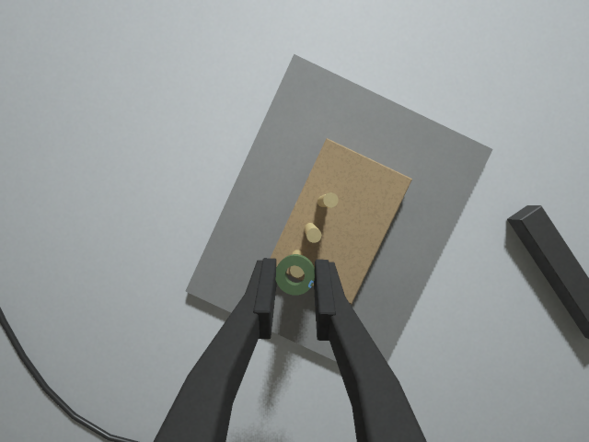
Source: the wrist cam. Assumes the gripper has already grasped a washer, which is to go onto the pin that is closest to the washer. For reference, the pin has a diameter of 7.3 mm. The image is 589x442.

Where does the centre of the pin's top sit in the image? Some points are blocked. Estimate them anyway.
x=297, y=270

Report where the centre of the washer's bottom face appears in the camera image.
x=296, y=273

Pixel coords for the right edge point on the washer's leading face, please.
x=315, y=273

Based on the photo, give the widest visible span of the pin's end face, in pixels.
15

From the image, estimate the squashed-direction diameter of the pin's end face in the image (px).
15

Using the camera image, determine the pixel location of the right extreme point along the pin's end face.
x=304, y=270

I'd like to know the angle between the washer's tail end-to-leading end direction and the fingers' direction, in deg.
26

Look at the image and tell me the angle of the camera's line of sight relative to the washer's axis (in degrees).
15

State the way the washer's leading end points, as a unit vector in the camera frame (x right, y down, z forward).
[0.14, -0.05, 0.99]

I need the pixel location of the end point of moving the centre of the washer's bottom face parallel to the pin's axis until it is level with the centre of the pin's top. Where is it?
x=296, y=265

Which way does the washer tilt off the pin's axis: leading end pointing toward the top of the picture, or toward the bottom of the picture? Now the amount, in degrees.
0°

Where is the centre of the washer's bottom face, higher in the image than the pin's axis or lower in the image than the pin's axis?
Higher

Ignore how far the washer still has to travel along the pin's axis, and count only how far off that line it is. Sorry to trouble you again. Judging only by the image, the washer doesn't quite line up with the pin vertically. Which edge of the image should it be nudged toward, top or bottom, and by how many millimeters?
Bottom, 2 mm

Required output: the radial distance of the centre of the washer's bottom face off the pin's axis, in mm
2
